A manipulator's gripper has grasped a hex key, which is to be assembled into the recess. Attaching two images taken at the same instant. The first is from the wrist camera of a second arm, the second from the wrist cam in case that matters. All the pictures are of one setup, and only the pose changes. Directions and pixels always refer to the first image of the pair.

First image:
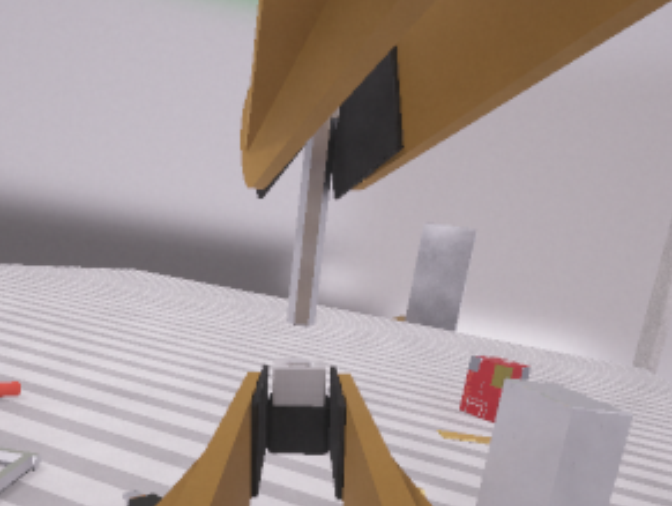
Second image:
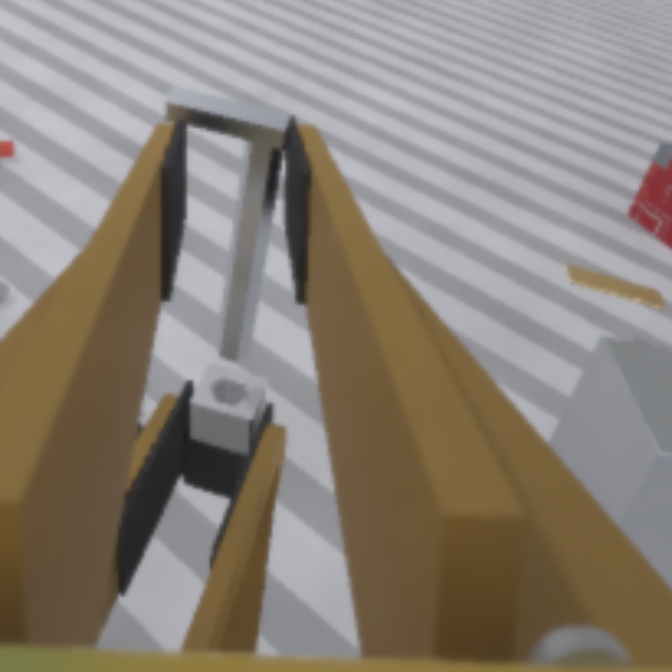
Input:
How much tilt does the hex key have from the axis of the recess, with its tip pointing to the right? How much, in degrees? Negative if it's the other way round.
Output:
-5
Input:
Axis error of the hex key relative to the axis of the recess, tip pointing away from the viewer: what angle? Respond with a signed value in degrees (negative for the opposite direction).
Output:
0
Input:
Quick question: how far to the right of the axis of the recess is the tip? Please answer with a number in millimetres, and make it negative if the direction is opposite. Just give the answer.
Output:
+0.1
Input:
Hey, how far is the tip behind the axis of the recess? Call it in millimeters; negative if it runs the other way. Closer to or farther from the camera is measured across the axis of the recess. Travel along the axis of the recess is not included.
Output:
+0.1
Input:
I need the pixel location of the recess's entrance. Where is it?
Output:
(299,363)

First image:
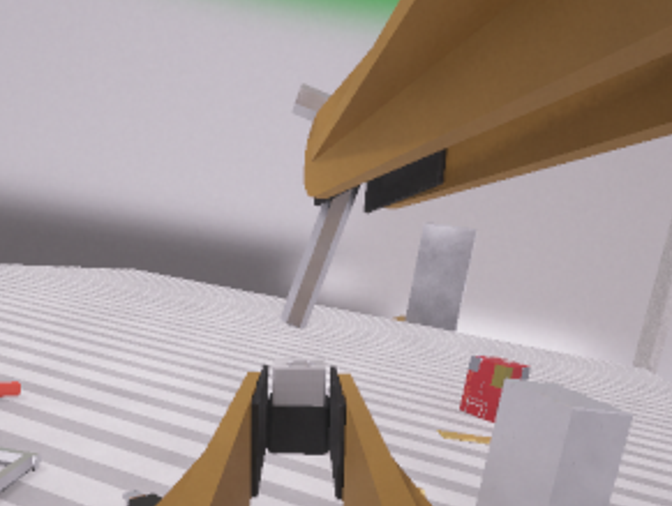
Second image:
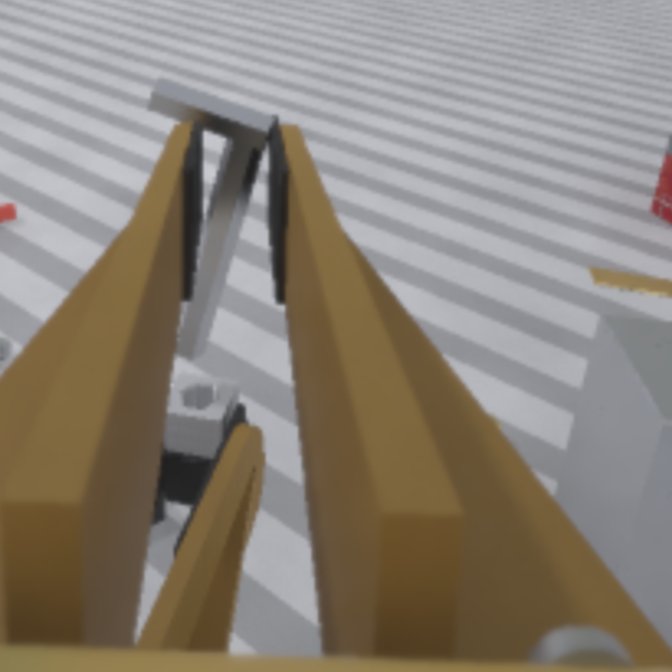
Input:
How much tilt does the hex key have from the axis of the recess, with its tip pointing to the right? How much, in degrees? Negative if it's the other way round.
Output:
-20
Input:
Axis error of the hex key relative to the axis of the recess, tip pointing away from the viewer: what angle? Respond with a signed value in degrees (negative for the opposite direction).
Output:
0
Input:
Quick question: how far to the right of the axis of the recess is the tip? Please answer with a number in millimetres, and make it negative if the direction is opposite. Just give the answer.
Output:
-2.2
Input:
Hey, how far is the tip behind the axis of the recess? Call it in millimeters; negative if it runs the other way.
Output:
+1.5
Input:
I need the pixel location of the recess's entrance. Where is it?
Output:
(299,363)

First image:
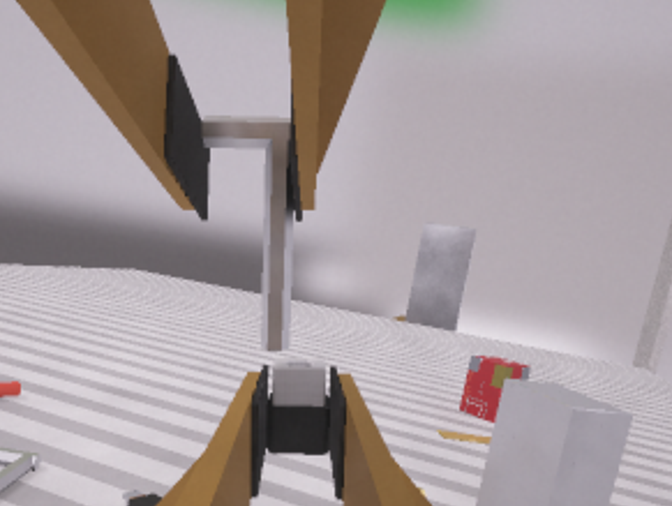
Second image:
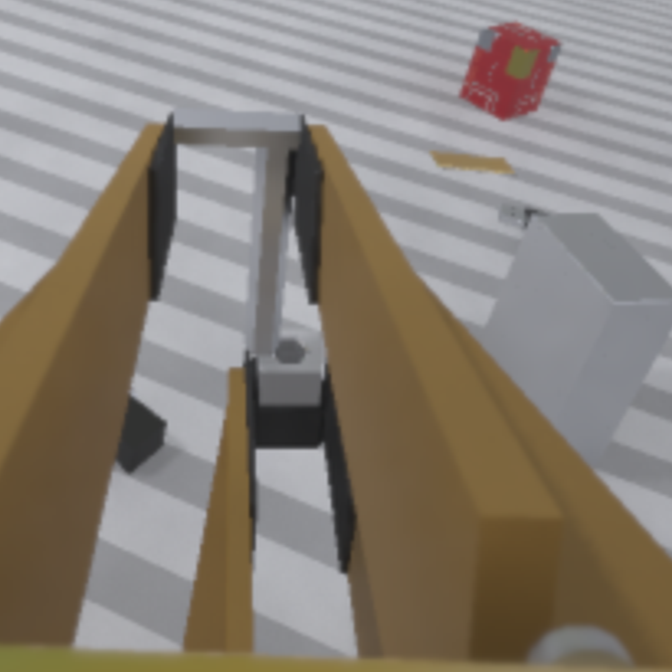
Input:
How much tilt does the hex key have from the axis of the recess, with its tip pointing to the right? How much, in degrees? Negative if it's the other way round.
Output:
-1
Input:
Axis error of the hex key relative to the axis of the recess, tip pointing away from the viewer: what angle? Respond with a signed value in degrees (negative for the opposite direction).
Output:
0
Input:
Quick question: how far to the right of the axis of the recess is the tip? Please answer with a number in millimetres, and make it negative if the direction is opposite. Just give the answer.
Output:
-6.8
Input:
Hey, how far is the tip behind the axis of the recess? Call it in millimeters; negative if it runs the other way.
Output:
-3.2
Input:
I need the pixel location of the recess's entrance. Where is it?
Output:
(299,363)

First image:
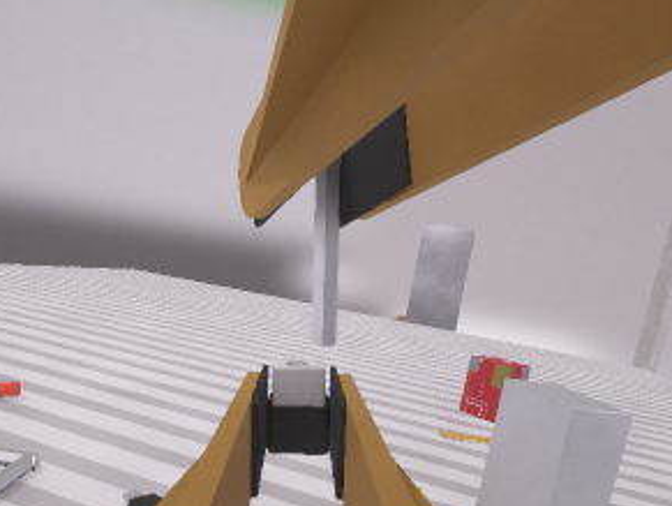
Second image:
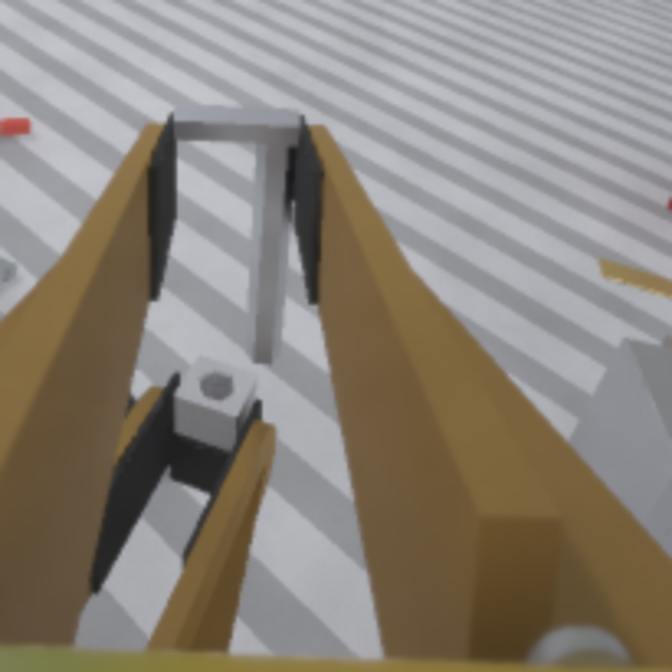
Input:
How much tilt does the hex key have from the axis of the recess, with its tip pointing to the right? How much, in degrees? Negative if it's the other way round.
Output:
0
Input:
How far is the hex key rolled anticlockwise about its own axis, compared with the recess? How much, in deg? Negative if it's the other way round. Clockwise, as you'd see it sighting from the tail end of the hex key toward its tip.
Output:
+19
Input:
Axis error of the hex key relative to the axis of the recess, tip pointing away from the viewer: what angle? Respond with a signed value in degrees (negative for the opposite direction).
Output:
0
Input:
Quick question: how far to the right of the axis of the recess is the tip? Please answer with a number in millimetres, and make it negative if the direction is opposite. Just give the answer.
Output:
+7.0
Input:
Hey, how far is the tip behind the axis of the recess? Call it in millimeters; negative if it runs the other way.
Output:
+8.6
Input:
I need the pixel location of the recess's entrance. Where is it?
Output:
(299,363)

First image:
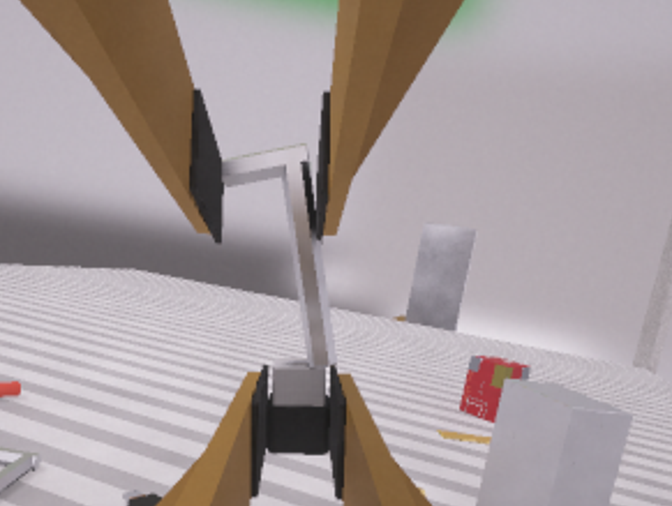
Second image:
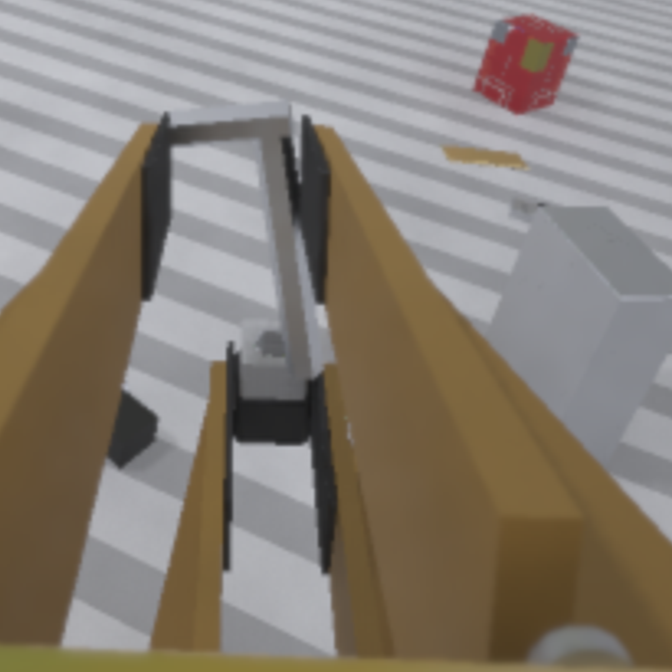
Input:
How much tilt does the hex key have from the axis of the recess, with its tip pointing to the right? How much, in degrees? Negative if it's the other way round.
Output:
+9
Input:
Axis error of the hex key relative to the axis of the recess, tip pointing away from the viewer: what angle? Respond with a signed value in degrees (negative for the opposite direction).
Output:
-12
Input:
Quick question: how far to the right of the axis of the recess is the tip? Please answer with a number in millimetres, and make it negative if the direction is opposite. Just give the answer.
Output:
+6.5
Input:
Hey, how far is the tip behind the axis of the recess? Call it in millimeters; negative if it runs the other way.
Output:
-8.5
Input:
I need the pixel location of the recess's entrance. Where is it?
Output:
(299,363)
